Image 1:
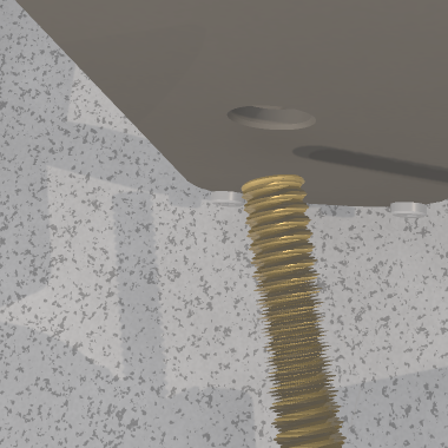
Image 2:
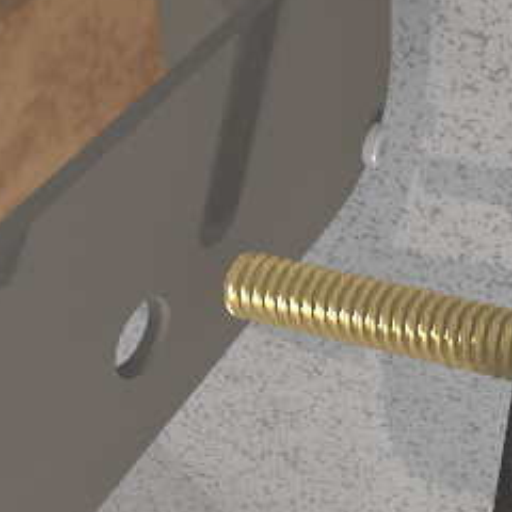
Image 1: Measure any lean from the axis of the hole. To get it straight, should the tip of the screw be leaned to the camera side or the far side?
Lean it 2° to the camera side.

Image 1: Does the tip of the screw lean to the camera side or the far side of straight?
It leans to the far side, by 2°.

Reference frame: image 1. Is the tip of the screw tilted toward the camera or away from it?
away

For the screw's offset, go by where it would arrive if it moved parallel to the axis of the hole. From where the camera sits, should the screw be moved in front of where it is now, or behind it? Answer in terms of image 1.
in front

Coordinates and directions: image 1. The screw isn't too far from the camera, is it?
Yes, it is.

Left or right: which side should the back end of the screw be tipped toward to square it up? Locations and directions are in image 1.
Left
